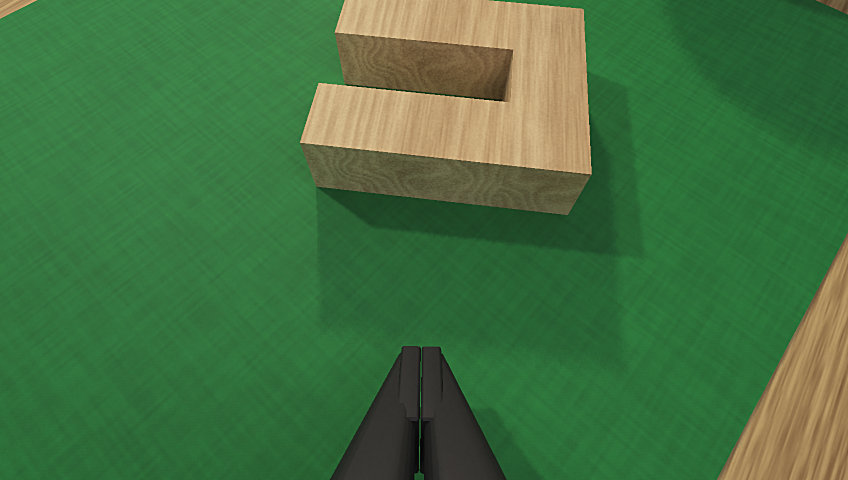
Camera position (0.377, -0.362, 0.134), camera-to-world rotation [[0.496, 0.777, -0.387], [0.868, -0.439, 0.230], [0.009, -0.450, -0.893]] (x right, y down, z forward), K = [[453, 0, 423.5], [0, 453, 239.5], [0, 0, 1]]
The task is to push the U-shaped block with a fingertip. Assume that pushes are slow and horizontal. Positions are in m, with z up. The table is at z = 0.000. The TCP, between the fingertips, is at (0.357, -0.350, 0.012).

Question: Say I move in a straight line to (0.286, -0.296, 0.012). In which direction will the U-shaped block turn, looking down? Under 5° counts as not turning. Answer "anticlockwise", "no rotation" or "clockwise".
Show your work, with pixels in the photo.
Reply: The push goes from (420, 370) to (456, 111).
In the photo, it goes mostly up.
The center of mass is at (463, 96).
The push's line passes through the center of mass.
Pushing up, through the center of mass, slides it with almost no turn.
Answer: no rotation
